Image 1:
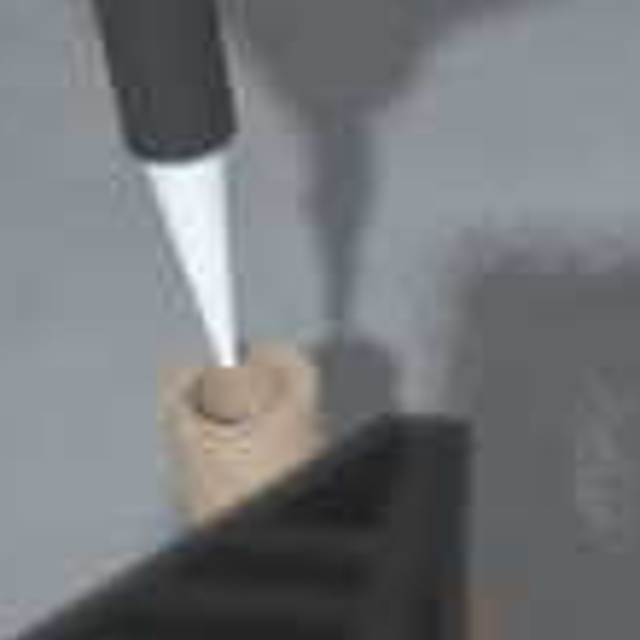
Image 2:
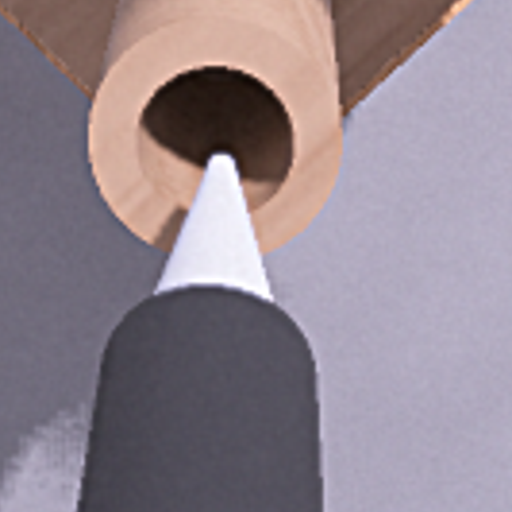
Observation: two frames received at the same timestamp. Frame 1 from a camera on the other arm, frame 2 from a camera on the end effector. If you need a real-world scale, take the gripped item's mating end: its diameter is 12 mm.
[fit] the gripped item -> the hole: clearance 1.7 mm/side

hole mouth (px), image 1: (238, 391)
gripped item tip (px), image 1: (228, 362)
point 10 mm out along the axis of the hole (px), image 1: (228, 340)
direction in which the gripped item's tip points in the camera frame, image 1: [0.02, 0.74, 0.67]
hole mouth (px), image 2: (215, 144)
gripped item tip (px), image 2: (221, 167)
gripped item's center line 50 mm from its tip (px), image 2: (204, 442)
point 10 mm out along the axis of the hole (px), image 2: (212, 185)
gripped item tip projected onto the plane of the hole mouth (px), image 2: (222, 142)
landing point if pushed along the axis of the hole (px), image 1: (235, 393)
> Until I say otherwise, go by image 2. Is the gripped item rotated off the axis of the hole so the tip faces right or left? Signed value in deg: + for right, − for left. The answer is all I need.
-0.2
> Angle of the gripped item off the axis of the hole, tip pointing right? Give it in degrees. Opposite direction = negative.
-0.2
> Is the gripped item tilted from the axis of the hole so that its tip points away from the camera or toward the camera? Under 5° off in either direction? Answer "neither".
neither
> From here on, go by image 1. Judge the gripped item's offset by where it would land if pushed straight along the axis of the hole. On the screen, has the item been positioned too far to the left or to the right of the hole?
It has been positioned too far to the left.
